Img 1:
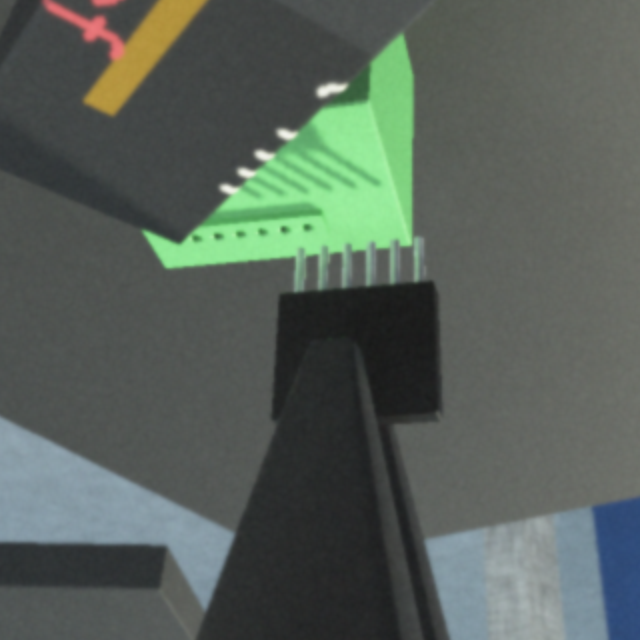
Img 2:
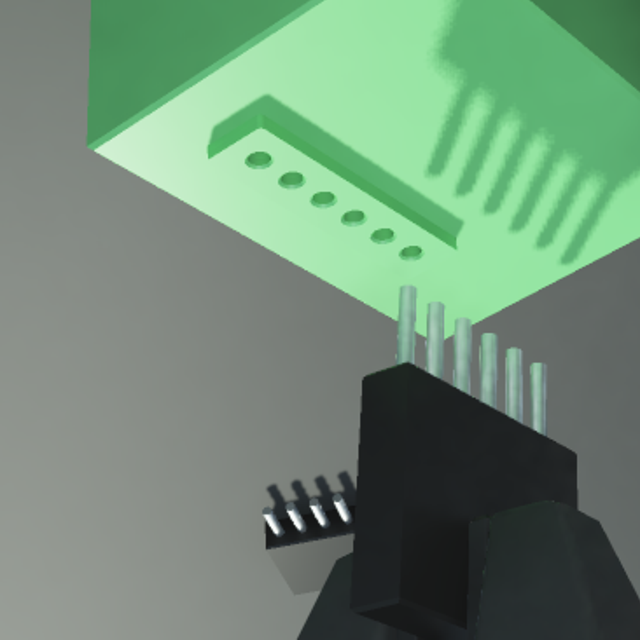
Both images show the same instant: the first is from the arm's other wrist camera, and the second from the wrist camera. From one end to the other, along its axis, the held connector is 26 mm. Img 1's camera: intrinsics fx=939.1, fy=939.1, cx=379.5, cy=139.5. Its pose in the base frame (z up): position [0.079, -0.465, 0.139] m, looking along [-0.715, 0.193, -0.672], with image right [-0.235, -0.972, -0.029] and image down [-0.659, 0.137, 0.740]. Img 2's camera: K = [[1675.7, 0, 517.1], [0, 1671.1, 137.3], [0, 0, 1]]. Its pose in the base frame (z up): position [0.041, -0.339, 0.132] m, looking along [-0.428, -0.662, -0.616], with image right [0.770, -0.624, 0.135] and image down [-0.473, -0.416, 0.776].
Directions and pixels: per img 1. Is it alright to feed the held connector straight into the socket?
No. Swing the held connector's back end 3 degrees left and 9 degrees to the near side, pivoting on its leading end. Move the held connector 16 mm left and 5 mm to the far side. Then push it straight in.
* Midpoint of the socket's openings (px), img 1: [251, 233]
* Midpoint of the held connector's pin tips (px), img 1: [359, 244]
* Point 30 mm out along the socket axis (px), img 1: [223, 421]
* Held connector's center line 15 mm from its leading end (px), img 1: [358, 342]
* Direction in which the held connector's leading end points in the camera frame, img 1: [0.00, -0.84, 0.54]
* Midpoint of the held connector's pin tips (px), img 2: [476, 329]
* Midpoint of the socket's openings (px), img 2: [339, 209]
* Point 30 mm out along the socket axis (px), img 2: [370, 576]
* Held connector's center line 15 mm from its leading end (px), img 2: [473, 504]
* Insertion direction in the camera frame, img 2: [-0.13, -0.78, 0.62]
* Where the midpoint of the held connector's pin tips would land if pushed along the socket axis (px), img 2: [470, 292]
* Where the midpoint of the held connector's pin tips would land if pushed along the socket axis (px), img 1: [360, 224]
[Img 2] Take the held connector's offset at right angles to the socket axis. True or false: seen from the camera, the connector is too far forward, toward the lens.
False
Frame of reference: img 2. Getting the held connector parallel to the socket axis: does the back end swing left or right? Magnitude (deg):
Right, 8 degrees
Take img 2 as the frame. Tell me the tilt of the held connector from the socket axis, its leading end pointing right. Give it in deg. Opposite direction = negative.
8
